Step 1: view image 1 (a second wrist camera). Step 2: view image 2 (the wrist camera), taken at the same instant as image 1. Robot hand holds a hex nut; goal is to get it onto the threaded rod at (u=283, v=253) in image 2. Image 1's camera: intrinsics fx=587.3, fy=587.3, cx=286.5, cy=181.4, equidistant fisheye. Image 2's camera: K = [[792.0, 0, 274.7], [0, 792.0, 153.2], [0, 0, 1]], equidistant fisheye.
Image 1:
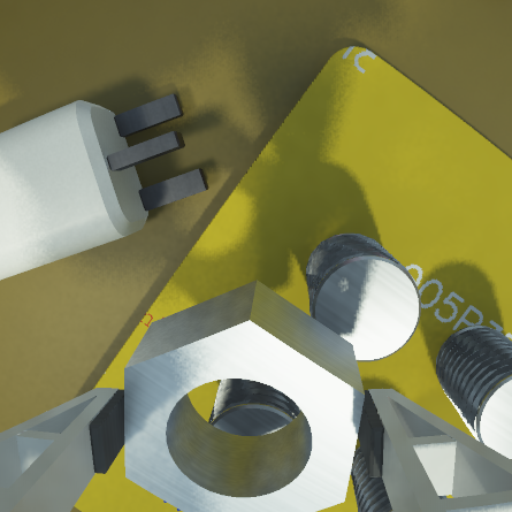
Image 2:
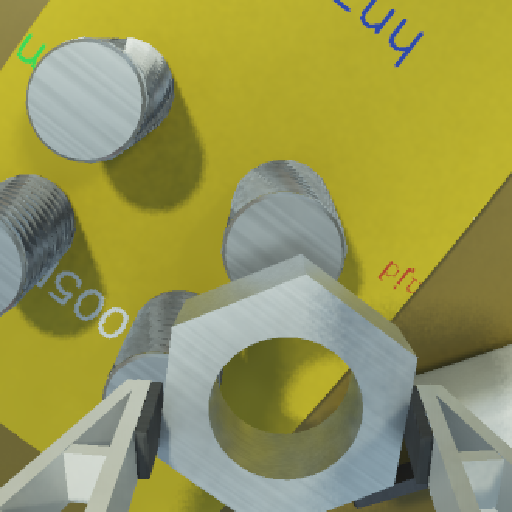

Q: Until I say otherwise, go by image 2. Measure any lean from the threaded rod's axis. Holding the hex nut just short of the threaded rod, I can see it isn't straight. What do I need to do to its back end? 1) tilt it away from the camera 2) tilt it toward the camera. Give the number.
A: 1
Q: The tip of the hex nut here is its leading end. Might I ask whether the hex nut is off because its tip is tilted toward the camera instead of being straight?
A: No
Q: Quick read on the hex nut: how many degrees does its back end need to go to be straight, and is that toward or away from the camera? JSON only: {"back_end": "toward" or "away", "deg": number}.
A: {"back_end": "away", "deg": 7}
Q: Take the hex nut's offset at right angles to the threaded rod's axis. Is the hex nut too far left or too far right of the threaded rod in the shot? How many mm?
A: Left, 1 mm
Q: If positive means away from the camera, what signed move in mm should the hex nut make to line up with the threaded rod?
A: -20 mm
